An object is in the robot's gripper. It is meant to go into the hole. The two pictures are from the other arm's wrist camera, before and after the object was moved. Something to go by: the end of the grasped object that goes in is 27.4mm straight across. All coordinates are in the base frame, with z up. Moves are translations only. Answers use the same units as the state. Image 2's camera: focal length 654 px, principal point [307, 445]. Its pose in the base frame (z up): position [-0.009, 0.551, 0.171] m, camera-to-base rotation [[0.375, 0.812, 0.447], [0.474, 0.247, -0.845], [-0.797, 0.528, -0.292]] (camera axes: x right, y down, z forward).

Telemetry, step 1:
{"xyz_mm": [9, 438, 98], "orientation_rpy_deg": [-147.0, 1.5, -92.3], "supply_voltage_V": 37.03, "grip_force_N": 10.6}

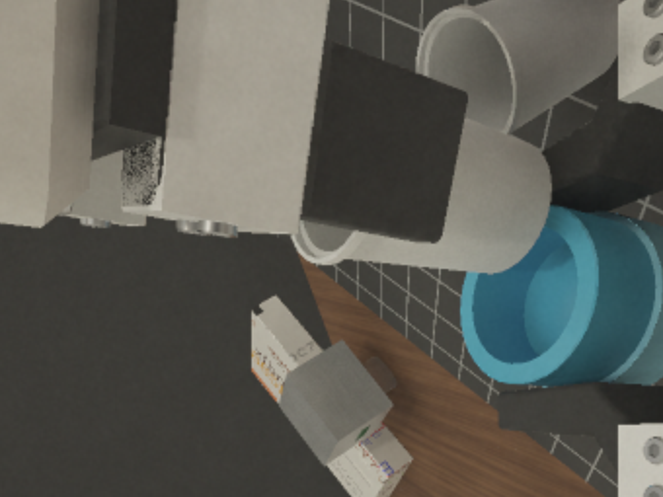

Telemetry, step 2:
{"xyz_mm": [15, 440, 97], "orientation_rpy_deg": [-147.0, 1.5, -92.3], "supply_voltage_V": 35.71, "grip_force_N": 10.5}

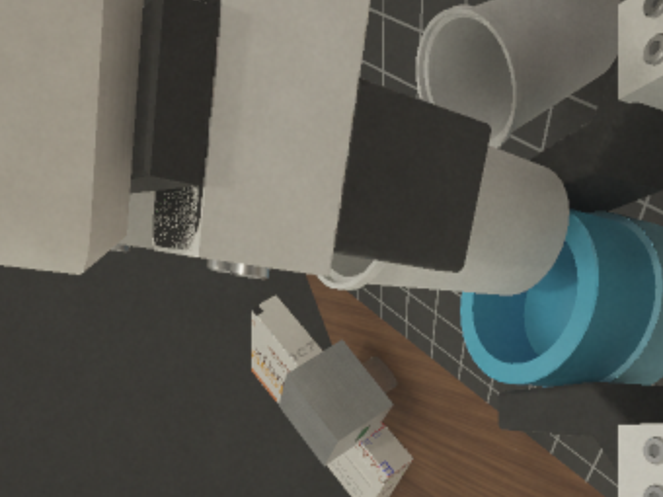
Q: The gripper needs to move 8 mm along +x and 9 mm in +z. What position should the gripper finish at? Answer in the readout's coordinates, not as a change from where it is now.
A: [23, 440, 106]

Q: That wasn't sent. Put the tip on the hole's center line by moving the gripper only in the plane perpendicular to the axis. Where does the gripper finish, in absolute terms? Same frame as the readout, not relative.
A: [26, 444, 104]
